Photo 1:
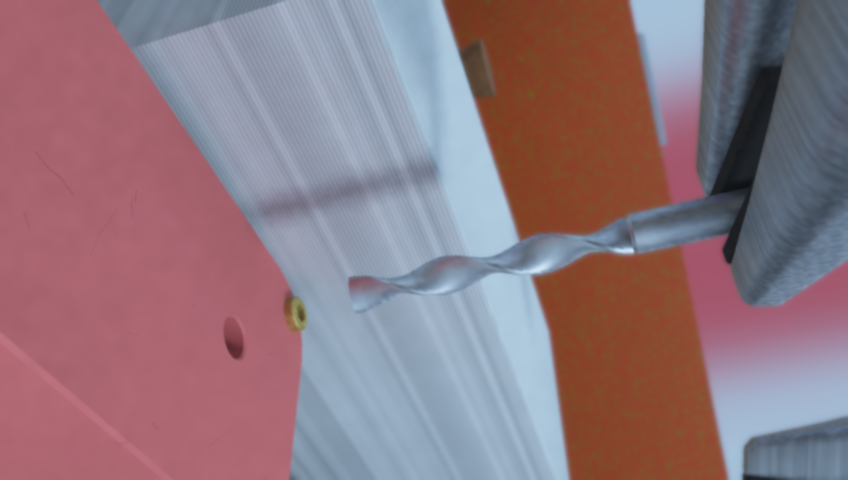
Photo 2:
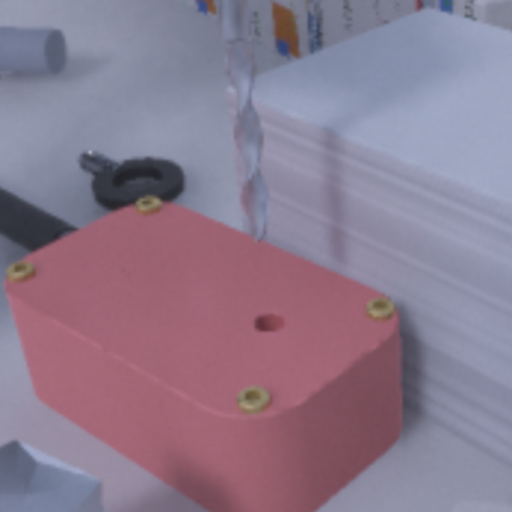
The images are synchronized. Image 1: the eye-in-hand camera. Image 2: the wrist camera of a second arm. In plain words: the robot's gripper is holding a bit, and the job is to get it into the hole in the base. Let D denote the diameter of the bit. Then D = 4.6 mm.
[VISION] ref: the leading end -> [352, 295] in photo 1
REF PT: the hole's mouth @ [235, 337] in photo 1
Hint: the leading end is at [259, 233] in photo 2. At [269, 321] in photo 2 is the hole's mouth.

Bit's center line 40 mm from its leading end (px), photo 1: [687, 222]
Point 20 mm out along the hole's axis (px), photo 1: [384, 305]
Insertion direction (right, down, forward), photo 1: [-0.95, 0.22, 0.21]
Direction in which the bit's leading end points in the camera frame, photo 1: [-0.95, 0.22, 0.21]
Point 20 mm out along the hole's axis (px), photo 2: [258, 221]
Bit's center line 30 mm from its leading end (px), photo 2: [239, 60]
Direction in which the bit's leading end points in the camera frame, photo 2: [0.04, 0.81, 0.58]
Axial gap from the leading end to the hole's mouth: 16 mm
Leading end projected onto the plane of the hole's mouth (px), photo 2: [268, 315]
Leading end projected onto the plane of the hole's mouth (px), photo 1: [231, 321]
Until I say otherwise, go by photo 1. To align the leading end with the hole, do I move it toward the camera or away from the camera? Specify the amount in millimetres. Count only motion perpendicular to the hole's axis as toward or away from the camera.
0 mm
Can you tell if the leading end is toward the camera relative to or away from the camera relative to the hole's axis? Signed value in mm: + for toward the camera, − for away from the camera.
0
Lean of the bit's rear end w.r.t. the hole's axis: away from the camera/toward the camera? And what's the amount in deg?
0 deg
